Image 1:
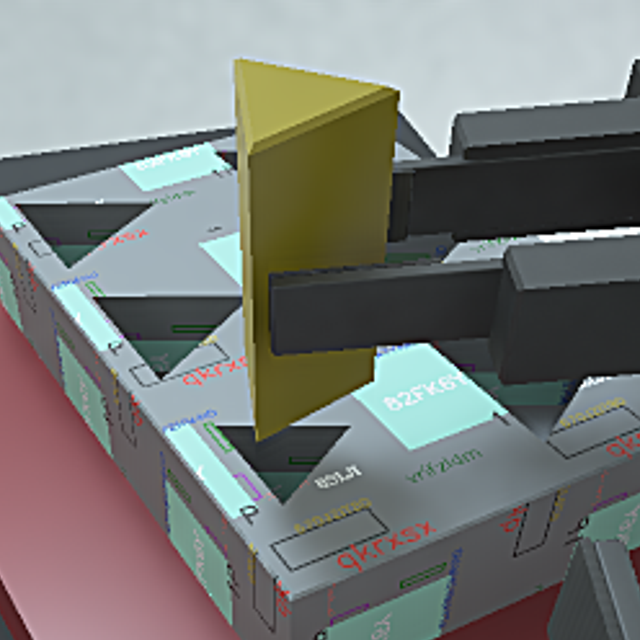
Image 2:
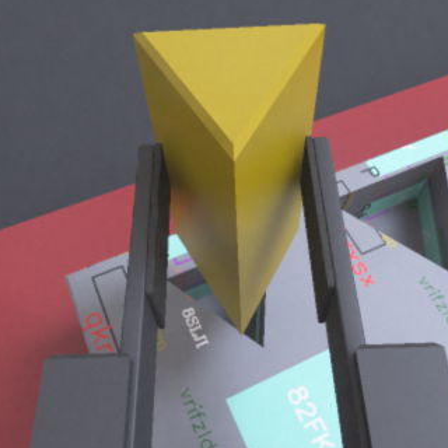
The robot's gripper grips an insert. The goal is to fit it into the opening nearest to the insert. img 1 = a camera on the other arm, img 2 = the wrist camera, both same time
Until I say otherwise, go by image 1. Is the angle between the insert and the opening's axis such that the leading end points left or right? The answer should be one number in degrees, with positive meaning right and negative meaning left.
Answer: 1

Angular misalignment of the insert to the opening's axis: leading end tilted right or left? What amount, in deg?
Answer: Right, 1°

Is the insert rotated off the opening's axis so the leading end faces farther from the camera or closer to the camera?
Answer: Farther

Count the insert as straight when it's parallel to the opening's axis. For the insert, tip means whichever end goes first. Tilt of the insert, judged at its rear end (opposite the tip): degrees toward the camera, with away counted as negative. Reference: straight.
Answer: 6°

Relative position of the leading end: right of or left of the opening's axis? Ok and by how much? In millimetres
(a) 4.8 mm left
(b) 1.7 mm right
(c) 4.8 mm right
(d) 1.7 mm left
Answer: b

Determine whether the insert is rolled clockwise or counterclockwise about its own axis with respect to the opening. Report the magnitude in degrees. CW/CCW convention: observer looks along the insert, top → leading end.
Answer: Clockwise, 24°
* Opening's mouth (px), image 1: [282, 451]
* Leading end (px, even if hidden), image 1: [291, 392]
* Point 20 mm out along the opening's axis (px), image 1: [284, 386]
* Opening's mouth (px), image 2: [232, 286]
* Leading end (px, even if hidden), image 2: [238, 265]
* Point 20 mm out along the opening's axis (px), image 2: [237, 256]
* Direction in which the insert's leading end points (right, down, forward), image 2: [0.05, 0.61, 0.79]
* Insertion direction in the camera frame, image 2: [-0.05, 0.58, 0.81]
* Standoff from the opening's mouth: 17.9 mm
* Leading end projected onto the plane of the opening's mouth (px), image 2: [233, 291]
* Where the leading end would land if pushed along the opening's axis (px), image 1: [289, 449]
